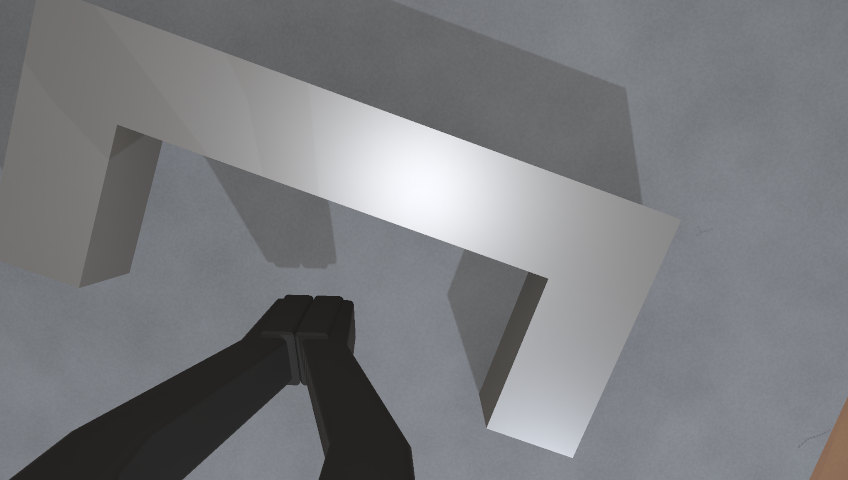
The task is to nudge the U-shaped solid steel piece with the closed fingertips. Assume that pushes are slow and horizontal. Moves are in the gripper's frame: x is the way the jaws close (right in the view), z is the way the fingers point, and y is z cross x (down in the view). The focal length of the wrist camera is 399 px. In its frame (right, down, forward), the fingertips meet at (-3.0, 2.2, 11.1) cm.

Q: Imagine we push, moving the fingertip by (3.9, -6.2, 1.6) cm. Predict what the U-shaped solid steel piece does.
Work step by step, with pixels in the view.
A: The push goes from (316, 319) to (465, 83).
In the view, it goes mostly up.
The center of mass is at (344, 199).
The push's line passes right of the center of mass.
Pushing up, right of the center of mass, turns it counterclockwise.
Answer: It slides, and turns counterclockwise by about 20° (seen from above).

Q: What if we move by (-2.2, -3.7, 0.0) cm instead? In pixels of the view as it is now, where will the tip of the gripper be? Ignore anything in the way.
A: (211, 187)

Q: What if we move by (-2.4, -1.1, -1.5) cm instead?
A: (192, 314)

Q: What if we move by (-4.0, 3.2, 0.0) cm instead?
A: (199, 401)
